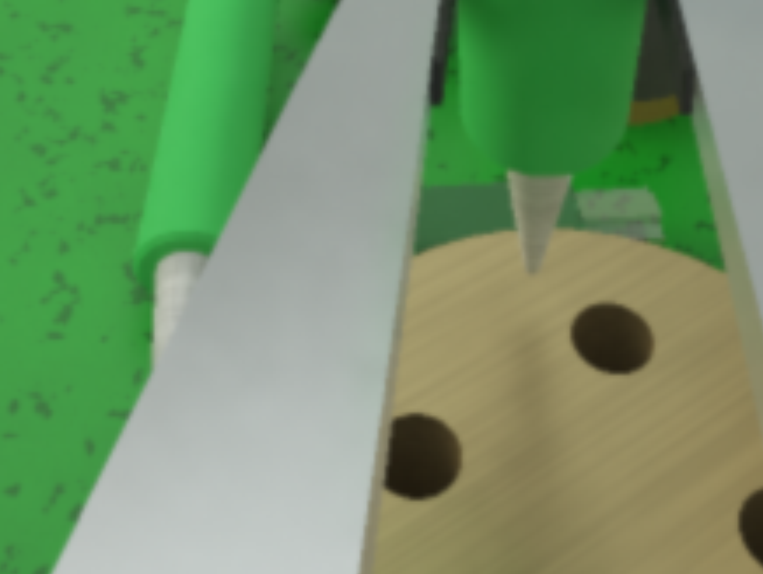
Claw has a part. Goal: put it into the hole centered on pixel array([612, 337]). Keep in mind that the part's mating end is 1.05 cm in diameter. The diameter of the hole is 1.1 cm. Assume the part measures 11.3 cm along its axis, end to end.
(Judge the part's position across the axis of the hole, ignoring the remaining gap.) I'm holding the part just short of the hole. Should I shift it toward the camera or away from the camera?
I should shift it toward the camera.

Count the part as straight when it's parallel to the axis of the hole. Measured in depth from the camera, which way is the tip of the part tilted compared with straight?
Away from the camera

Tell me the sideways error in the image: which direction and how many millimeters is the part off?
Left, 11.9 mm

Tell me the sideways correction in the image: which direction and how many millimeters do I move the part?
Right, 11.9 mm

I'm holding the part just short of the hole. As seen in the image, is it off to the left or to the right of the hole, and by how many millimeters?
To the left, 11.9 mm

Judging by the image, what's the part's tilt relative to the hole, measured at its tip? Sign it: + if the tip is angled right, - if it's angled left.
2°
